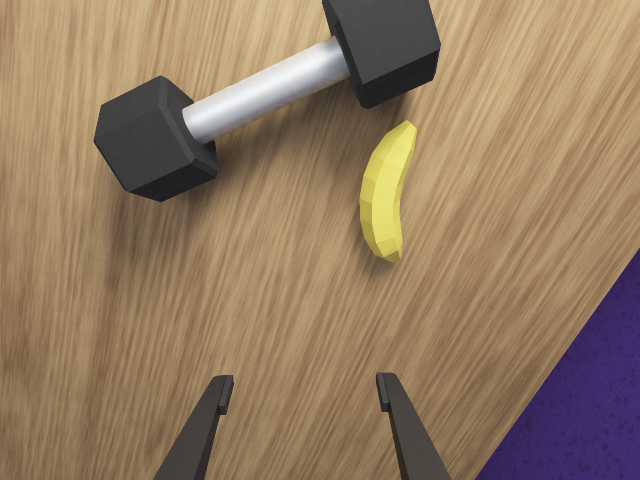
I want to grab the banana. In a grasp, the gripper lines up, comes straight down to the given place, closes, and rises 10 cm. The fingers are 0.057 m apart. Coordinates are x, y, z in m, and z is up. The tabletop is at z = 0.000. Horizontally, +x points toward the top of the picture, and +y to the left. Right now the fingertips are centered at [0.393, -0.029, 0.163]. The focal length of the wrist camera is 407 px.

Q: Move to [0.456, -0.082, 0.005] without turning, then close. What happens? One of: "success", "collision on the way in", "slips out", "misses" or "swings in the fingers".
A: success
